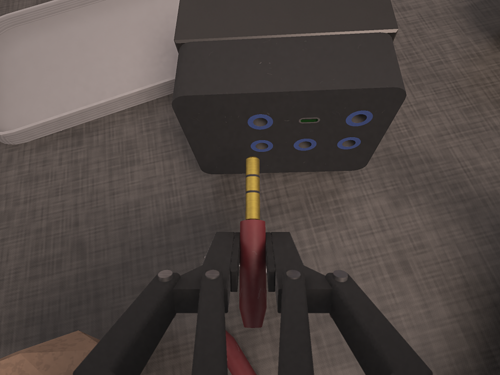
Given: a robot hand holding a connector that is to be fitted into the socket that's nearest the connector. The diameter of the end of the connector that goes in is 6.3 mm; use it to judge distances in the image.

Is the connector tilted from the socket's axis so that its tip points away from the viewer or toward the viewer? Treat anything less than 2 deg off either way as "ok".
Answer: Toward
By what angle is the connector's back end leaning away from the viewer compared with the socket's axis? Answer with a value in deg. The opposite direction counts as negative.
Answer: +6
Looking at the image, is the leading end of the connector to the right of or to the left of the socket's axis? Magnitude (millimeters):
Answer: 4 mm left
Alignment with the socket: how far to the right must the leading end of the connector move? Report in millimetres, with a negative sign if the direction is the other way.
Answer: +4
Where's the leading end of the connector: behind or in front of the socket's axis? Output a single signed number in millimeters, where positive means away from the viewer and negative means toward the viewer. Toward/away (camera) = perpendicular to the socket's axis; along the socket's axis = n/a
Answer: 0
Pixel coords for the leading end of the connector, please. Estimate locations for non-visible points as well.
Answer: (252, 158)
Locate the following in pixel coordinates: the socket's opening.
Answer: (260, 122)
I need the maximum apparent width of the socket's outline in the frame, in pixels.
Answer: 14
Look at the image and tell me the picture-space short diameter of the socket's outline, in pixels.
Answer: 9
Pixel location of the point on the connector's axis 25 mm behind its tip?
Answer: (252, 210)
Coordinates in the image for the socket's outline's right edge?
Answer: (267, 122)
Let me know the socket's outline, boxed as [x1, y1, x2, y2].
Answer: [253, 117, 267, 126]
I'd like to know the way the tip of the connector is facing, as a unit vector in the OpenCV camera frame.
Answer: [0.00, -0.95, 0.32]
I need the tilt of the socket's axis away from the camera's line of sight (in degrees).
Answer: 54
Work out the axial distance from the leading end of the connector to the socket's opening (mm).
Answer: 20
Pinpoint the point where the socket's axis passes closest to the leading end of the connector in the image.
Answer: (260, 158)
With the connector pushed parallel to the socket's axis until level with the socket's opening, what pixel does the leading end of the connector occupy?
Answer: (252, 122)
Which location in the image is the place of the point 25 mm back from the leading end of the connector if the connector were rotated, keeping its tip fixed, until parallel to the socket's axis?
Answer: (252, 209)
